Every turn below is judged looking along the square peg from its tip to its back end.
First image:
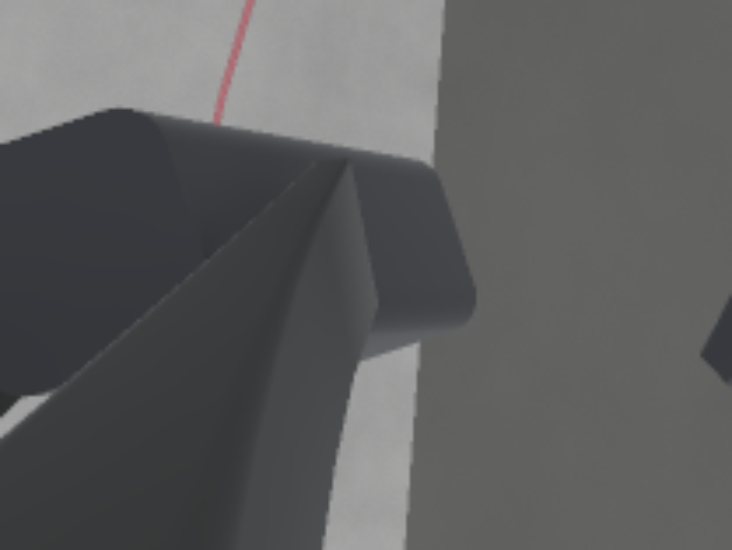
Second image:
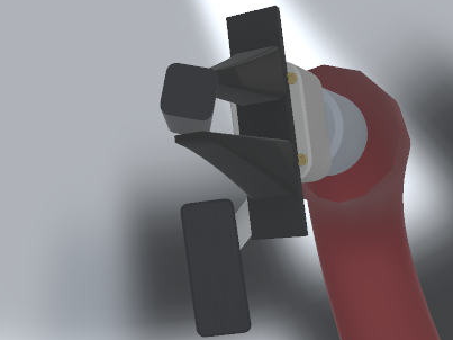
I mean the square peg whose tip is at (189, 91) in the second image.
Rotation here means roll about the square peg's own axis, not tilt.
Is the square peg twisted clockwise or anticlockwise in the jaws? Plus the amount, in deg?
17 degrees clockwise
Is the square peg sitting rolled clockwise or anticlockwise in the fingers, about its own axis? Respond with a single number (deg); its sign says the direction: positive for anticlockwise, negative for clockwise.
-17
